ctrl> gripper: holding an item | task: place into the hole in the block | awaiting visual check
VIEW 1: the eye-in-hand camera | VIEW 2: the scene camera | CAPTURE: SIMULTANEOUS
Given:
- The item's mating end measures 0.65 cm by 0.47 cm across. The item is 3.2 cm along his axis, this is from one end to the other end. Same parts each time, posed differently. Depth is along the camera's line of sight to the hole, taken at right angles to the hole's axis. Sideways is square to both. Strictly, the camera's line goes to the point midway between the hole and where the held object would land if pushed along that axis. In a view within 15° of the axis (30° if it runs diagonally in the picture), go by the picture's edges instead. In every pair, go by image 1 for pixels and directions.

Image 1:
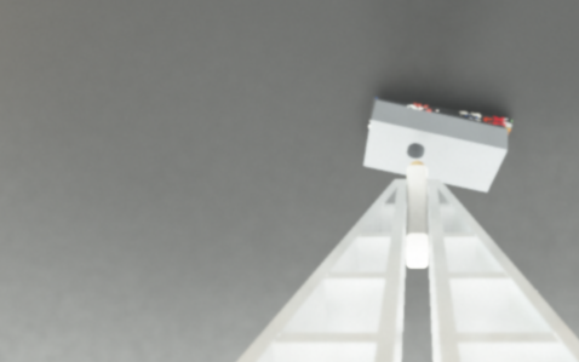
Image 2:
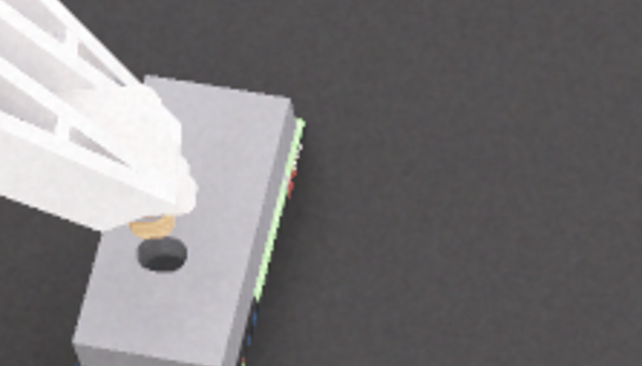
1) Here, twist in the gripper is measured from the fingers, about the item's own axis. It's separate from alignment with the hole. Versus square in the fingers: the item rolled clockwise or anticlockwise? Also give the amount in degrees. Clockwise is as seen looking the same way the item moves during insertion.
0°
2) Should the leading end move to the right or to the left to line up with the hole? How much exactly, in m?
Left, 0.0013 m
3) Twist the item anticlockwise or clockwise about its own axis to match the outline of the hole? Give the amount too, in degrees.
Clockwise, 11°
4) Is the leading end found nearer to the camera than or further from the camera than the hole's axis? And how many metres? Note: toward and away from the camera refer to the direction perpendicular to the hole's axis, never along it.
Nearer, 0.0005 m
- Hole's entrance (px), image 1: (415, 151)
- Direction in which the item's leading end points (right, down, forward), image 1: [0.00, -0.69, 0.72]
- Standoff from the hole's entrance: 0.0074 m

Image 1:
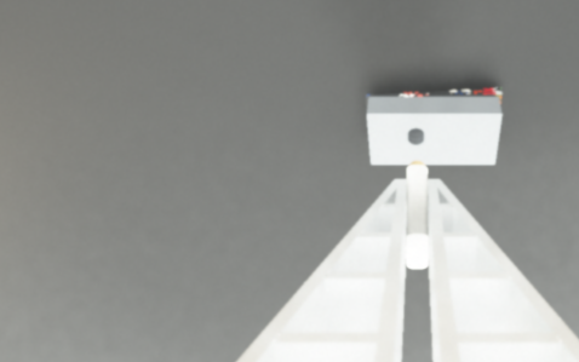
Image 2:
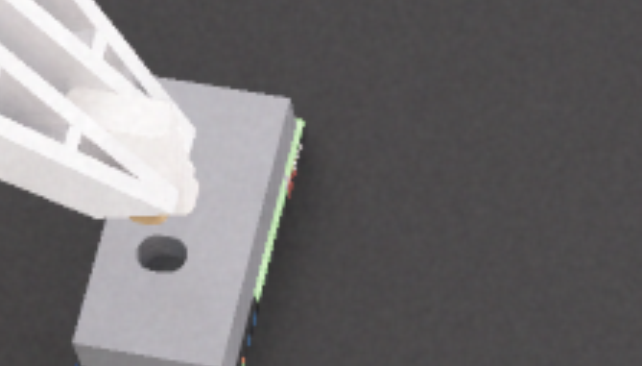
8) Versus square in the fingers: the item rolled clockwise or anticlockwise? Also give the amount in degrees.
0°
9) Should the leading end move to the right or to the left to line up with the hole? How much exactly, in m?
Left, 0.0003 m
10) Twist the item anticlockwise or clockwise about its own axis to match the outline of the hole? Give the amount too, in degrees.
0°
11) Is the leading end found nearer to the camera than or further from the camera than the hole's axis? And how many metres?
0.0000 m
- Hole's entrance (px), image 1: (416, 136)
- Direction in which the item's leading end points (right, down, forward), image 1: [0.00, -0.70, 0.71]
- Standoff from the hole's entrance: 0.0149 m

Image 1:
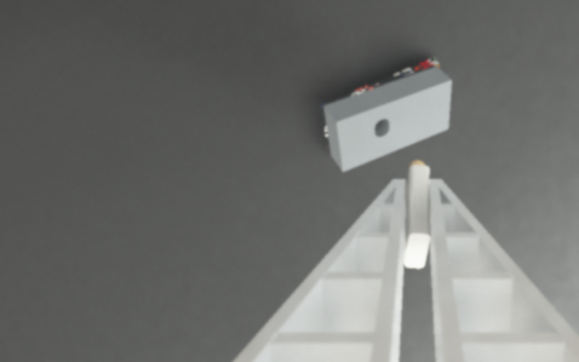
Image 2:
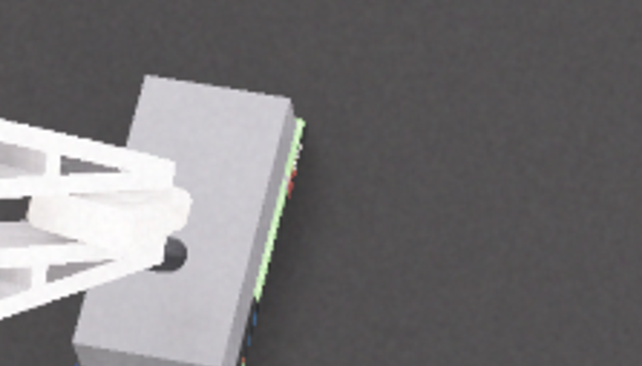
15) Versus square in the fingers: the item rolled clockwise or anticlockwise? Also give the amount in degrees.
Clockwise, 7°
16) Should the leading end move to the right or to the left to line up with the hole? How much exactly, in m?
Left, 0.0001 m
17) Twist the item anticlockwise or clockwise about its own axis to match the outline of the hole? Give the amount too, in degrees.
Anticlockwise, 7°
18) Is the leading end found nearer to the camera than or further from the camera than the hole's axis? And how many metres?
Further, 0.0012 m
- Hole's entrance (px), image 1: (382, 128)
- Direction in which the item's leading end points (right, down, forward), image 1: [0.00, -0.69, 0.72]
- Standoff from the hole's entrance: 0.0209 m

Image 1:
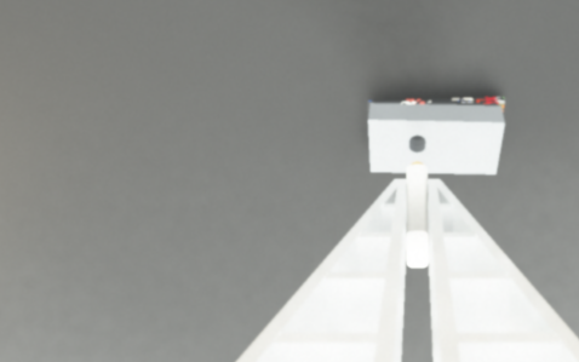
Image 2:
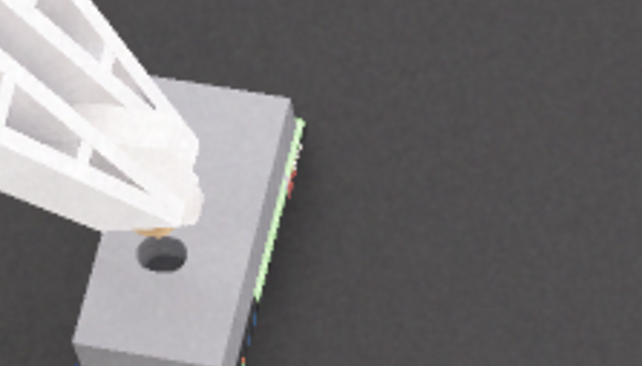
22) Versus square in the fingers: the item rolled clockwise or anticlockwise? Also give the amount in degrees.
Anticlockwise, 1°
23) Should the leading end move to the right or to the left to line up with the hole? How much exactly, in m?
Right, 0.0001 m
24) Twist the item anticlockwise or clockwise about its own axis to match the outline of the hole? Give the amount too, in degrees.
Clockwise, 3°
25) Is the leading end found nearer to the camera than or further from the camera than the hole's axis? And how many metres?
Further, 0.0004 m
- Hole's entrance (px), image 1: (417, 144)
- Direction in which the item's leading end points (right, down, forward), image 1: [0.00, -0.67, 0.74]
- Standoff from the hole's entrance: 0.0116 m

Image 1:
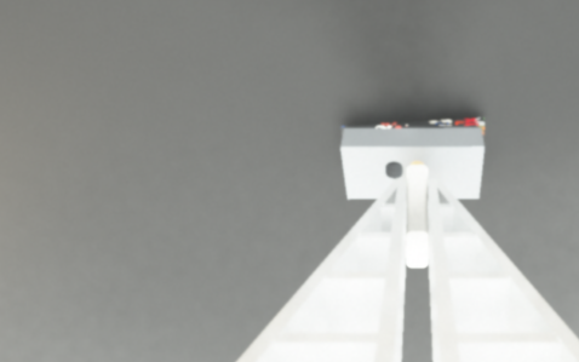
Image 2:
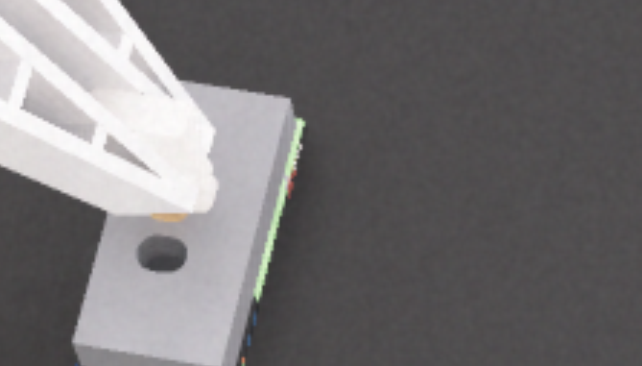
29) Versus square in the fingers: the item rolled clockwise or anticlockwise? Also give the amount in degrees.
0°
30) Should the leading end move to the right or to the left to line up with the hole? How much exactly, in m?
Left, 0.0072 m
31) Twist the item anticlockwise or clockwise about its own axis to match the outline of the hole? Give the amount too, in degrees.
0°
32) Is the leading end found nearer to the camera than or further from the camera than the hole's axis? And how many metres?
Nearer, 0.0011 m
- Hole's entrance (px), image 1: (394, 170)
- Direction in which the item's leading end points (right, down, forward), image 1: [0.00, -0.68, 0.74]
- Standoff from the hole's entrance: 0.0001 m

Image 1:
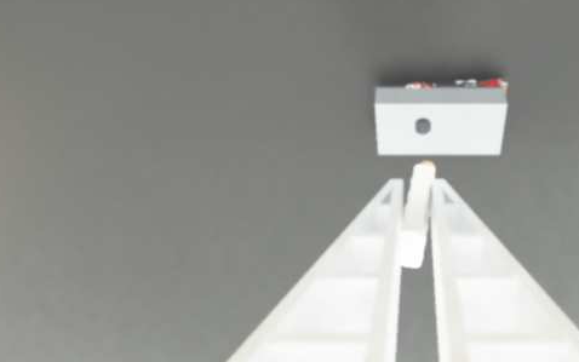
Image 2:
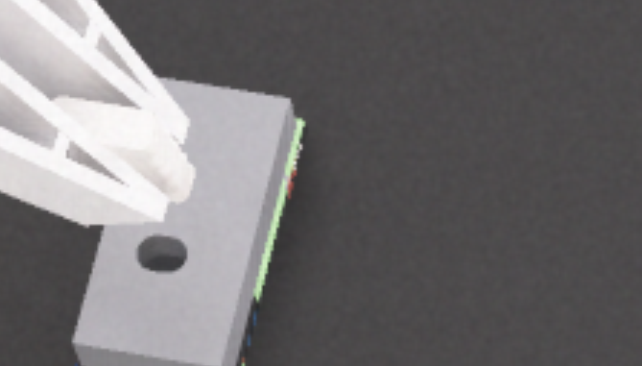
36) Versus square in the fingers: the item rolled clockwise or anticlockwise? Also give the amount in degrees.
Clockwise, 1°
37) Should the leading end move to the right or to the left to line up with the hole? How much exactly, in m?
Left, 0.0012 m
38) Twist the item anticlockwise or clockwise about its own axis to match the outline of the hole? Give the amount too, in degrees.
Anticlockwise, 1°
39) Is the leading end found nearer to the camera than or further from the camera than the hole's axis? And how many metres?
Further, 0.0005 m
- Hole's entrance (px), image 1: (422, 126)
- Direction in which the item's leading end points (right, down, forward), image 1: [0.15, -0.67, 0.72]
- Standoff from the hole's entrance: 0.0203 m
